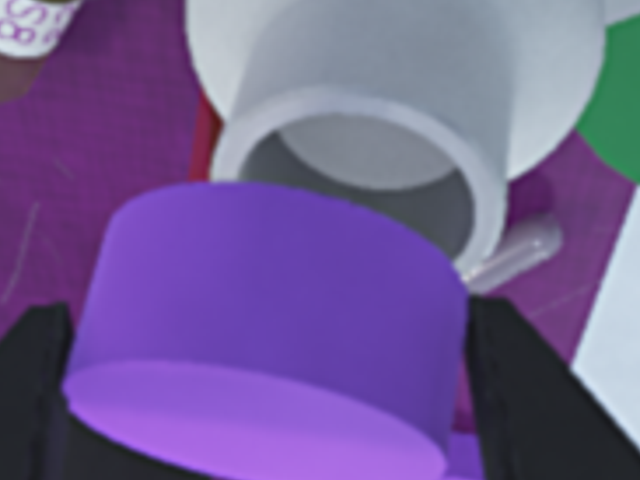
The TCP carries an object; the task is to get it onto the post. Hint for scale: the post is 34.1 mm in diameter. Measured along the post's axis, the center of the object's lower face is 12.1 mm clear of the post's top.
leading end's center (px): [286, 276]
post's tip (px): [353, 209]
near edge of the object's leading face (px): [304, 188]
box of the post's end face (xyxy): [215, 94, 497, 303]
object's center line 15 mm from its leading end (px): [258, 406]
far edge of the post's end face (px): [330, 298]
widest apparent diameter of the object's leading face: 366 px
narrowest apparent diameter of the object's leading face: 155 px
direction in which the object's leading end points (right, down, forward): [0.19, -0.91, 0.38]
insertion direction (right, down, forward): [0.18, -0.76, 0.62]
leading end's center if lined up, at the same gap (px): [337, 287]
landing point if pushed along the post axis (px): [306, 199]

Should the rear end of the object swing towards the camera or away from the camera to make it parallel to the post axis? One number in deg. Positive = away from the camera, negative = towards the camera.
-16

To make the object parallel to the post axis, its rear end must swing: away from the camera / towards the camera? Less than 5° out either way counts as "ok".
towards
